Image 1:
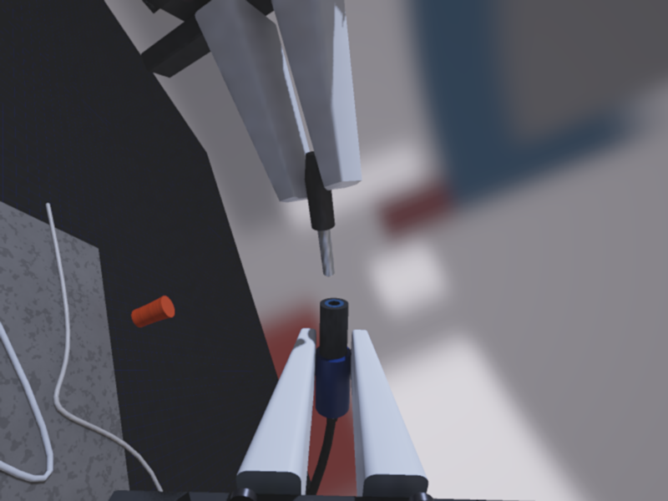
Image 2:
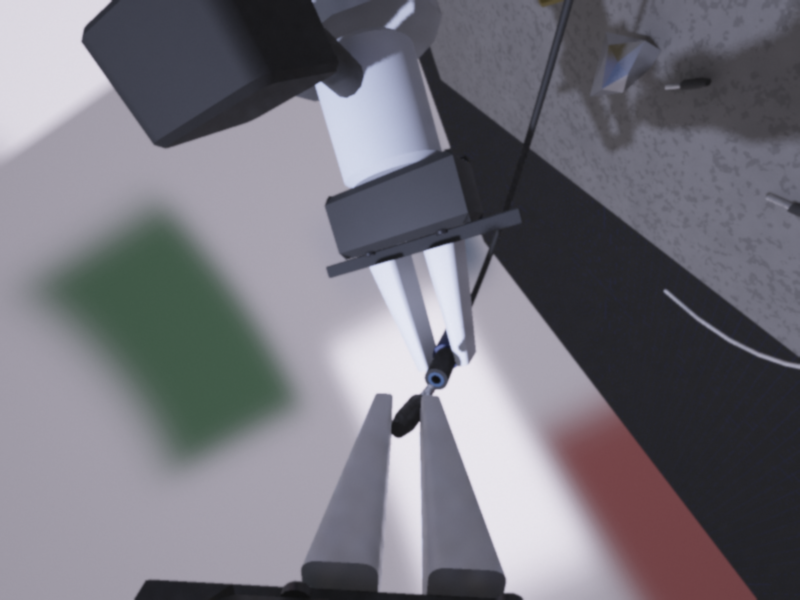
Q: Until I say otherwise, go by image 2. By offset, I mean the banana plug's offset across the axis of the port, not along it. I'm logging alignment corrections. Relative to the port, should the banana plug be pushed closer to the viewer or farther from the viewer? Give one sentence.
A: It should be pushed farther from the viewer.
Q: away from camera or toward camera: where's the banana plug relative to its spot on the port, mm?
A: toward camera, 3.4 mm
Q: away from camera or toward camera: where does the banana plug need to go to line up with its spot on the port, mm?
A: away from camera, 3.4 mm
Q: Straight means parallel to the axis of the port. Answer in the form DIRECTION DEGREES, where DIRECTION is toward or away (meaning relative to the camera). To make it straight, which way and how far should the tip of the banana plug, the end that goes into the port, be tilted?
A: toward 16
